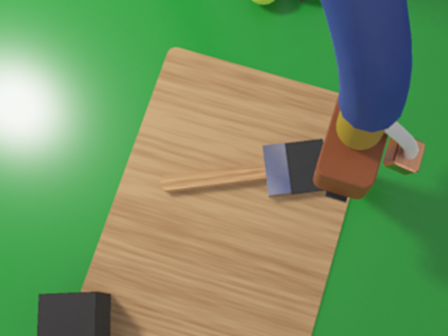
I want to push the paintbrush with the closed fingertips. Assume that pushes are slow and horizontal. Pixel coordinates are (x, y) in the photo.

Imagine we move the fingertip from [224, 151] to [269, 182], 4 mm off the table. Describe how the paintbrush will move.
It slides, and turns counterclockwise by about 20° (seen from above).
